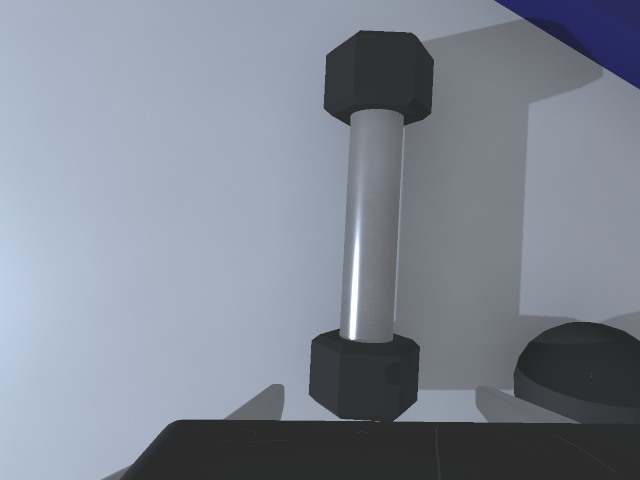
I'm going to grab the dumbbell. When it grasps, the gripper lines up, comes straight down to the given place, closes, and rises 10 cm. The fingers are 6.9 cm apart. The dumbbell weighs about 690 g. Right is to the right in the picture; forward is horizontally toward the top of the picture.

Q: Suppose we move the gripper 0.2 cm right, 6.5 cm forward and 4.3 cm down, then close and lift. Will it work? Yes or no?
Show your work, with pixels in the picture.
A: Open fingertips: (297, 222) and (446, 223)
Their height above the table: 1.8 cm
Way in: clear.
The fingers overlap it by 1.5 cm from their tips.
Width at the pads: 2.3 cm
Once gripped, the pads press on it head-on.
Weight: about 690 g
Center of mass: (371, 226), 0.2 cm horizontally from the middle of where it's gripped
The pads can hold that.
Answer: Yes

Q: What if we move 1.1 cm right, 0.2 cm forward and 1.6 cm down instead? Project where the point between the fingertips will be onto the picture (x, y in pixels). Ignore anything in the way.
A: (402, 375)

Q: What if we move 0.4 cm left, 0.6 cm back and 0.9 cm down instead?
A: (366, 402)

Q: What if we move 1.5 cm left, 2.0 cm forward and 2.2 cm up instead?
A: (340, 354)

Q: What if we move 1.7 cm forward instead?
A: (379, 348)

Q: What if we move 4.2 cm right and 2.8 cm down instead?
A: (469, 373)

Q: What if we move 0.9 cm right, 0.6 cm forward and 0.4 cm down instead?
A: (402, 376)

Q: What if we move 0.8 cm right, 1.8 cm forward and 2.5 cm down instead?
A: (390, 331)

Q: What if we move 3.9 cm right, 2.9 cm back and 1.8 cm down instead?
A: (471, 451)
